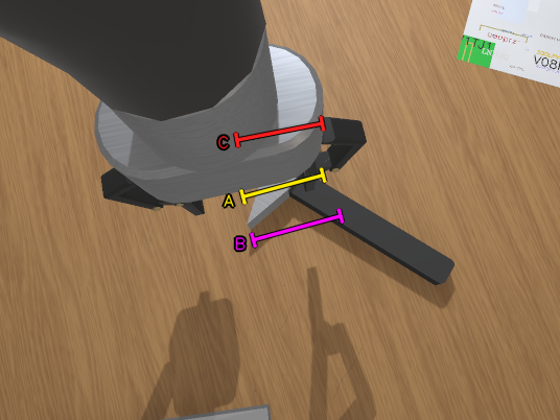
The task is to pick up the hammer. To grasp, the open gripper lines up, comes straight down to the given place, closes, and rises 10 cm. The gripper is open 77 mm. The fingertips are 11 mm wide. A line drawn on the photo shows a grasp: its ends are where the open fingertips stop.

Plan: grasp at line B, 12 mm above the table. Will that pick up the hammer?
No
